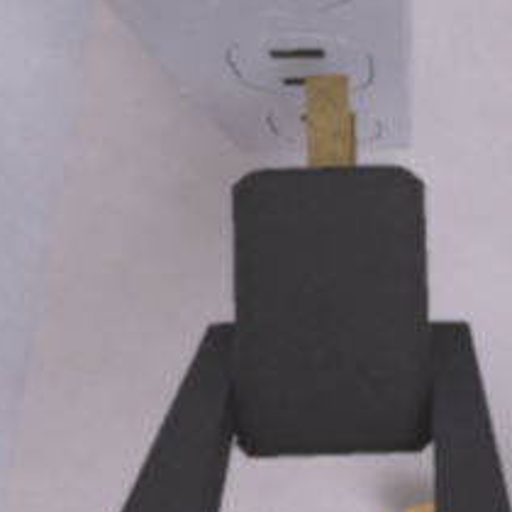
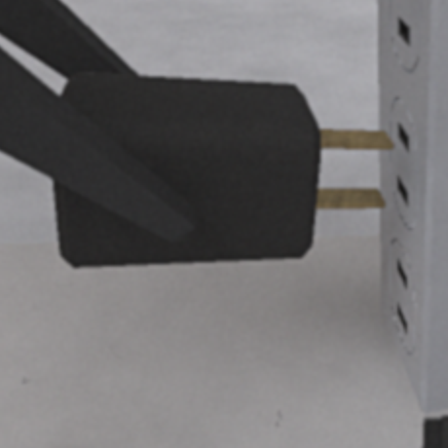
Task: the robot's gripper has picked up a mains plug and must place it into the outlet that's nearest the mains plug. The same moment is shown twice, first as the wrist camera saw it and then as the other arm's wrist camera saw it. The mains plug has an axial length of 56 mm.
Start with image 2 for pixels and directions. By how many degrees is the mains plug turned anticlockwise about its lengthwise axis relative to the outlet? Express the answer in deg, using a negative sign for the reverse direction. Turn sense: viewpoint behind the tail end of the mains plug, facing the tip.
0
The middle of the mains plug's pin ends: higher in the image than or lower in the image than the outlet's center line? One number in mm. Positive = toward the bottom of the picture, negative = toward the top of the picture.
0.7
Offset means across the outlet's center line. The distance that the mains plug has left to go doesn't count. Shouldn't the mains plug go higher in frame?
Yes
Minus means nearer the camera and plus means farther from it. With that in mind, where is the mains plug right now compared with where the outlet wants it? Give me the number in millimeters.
-4.9 mm
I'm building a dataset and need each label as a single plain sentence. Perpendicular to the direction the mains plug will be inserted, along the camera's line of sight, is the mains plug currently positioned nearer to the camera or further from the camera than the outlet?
It is positioned nearer to the camera.
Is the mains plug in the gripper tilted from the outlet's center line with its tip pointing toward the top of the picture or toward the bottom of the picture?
down
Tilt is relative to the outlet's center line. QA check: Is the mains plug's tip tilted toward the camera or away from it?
The tip is tilted 5° away from the camera.
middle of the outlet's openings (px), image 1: [302, 68]
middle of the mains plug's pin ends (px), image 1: [332, 95]
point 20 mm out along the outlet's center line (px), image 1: [305, 196]
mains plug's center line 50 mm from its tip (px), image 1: [340, 415]
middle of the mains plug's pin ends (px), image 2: [386, 169]
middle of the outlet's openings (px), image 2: [403, 164]
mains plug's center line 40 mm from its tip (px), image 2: [168, 168]
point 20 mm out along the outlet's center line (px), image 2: [306, 175]
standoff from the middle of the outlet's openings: 4.8 mm
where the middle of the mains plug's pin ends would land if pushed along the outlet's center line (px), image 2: [409, 167]
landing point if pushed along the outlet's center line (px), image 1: [331, 64]
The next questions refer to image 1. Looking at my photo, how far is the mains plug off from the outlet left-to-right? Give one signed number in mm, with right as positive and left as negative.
+4.5 mm
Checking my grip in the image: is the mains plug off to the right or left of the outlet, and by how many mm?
Right, 4.5 mm
